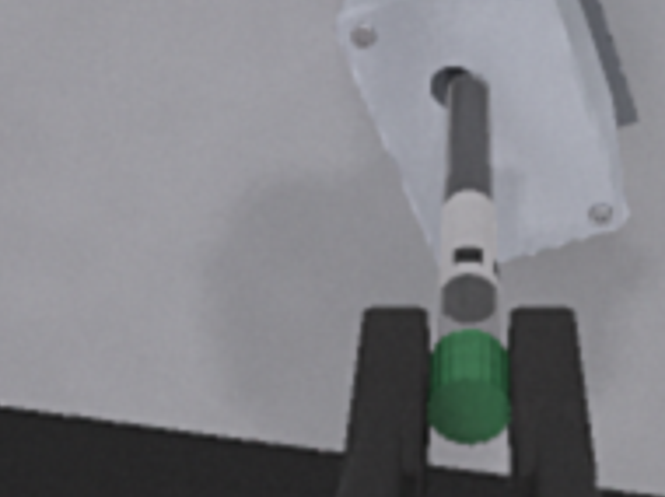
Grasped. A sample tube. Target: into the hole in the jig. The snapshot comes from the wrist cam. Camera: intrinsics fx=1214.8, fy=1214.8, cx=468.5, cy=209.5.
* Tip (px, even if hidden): (468,91)
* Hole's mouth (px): (453,87)
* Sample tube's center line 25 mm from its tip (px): (468,147)
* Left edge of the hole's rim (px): (430,84)
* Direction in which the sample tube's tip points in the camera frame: [0.00, -0.49, 0.87]
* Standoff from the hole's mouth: 2.3 mm
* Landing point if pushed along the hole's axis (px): (469,86)
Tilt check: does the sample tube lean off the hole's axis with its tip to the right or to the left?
Left
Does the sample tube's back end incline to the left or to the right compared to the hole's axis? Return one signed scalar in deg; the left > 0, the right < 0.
-3
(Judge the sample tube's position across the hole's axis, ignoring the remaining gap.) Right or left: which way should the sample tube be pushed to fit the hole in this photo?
It should be pushed to the left.
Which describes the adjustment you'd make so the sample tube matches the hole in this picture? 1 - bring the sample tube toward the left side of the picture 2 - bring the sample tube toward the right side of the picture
1
